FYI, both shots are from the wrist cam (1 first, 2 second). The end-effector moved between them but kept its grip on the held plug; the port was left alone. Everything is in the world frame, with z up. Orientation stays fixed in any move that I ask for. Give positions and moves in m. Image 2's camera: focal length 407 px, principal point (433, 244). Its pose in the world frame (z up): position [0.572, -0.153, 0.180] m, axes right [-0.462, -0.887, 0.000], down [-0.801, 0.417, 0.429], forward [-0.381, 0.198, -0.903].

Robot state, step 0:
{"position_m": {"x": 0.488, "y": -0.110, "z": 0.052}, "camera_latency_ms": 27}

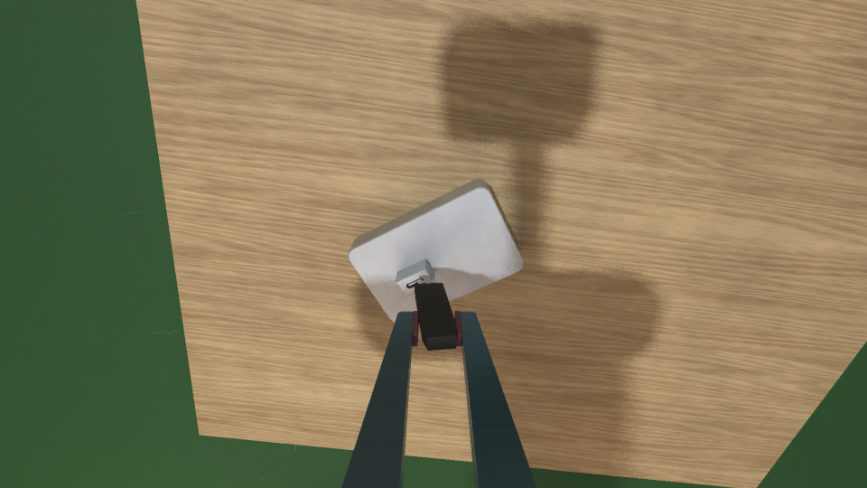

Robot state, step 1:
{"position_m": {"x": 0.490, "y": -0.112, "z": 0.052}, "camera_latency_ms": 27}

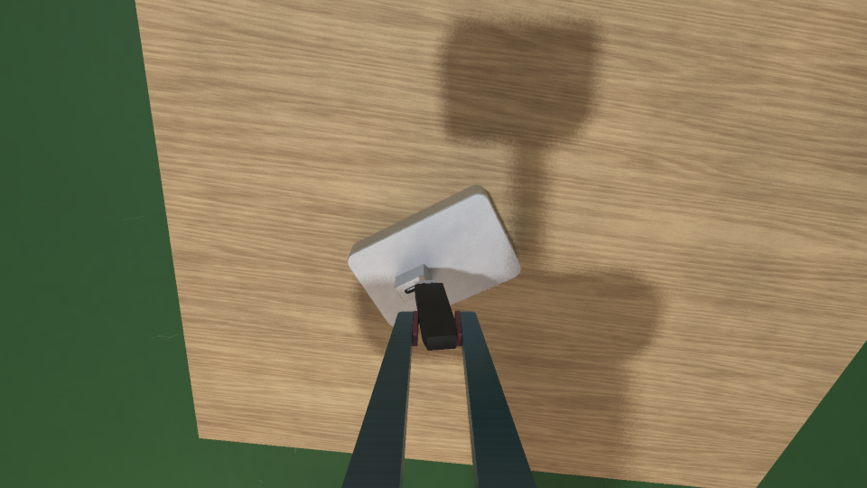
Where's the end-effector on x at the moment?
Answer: 0.490 m

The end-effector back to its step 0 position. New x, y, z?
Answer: {"x": 0.488, "y": -0.110, "z": 0.052}
